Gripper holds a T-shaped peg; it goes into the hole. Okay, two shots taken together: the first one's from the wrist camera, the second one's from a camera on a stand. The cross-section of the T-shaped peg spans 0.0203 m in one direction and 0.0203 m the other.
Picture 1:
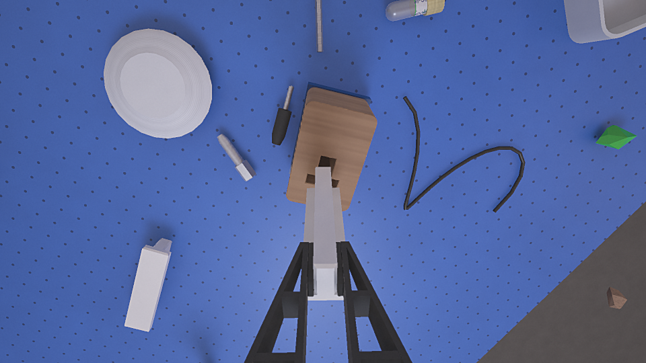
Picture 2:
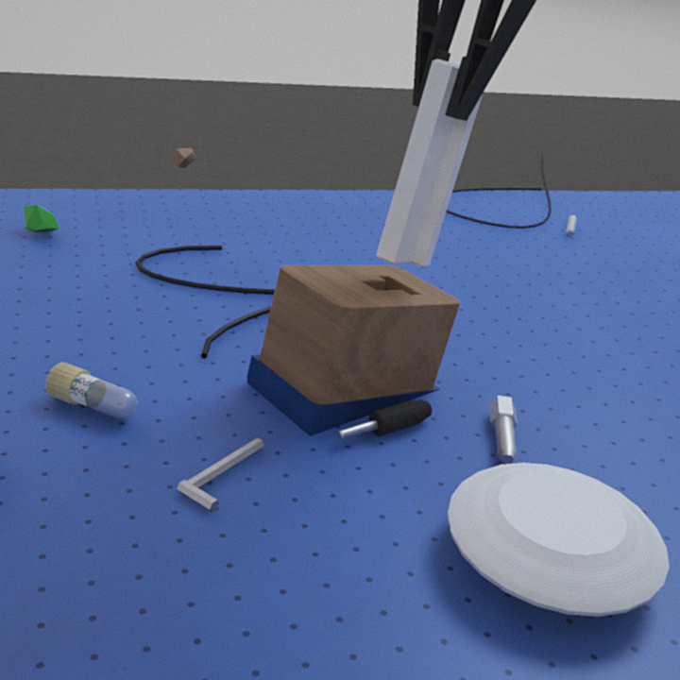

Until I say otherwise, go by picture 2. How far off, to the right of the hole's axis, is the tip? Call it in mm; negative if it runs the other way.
1
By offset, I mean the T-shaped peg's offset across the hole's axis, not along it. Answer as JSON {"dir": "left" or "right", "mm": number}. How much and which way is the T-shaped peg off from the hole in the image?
{"dir": "right", "mm": 1}
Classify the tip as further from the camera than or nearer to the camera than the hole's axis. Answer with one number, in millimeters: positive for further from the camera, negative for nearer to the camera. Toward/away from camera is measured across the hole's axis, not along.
0
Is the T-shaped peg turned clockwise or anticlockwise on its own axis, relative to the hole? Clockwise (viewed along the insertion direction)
Anticlockwise
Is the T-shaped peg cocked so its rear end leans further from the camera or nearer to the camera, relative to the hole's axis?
Further
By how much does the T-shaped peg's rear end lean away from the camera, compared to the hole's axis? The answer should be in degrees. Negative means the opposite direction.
2
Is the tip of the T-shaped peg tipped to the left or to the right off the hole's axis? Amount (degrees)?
1 degree left
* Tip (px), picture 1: x=323, y=180
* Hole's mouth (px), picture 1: x=324, y=172
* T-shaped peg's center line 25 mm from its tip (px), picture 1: x=323, y=203
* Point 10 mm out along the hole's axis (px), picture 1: x=324, y=179
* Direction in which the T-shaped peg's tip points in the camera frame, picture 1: [-0.01, -0.50, 0.86]
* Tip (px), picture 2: x=396, y=260
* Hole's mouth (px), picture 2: x=387, y=285
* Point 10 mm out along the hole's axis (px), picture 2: x=393, y=263
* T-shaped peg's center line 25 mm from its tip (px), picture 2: x=413, y=203
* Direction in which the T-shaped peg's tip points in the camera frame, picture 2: [-0.26, 0.91, 0.32]
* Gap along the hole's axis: 12 mm
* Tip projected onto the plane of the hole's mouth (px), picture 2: x=389, y=285
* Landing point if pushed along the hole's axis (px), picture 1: x=322, y=172
